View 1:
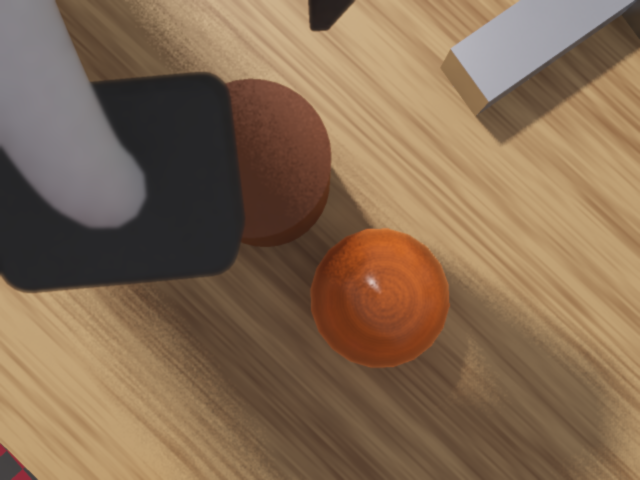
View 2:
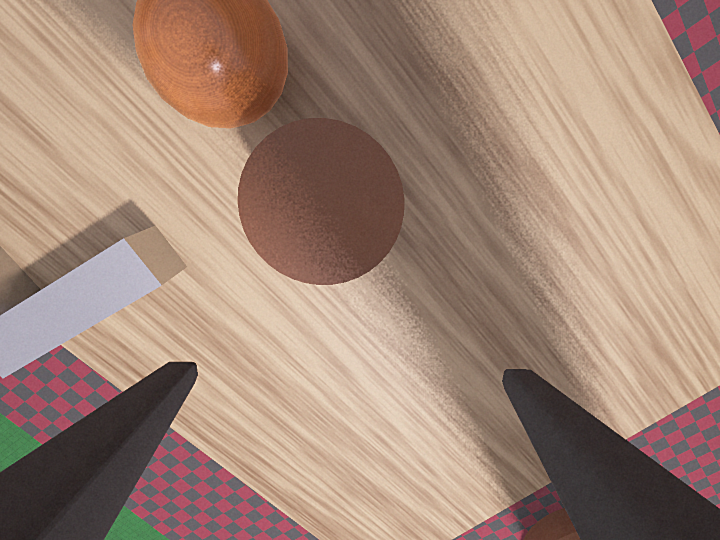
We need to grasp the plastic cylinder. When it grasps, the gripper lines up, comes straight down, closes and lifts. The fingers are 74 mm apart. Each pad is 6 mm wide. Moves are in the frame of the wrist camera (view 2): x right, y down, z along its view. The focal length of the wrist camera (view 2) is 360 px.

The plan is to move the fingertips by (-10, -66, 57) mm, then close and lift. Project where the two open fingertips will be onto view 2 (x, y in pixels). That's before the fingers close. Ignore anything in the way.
(237, 165) and (421, 171)

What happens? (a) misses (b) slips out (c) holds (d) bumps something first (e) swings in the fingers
c
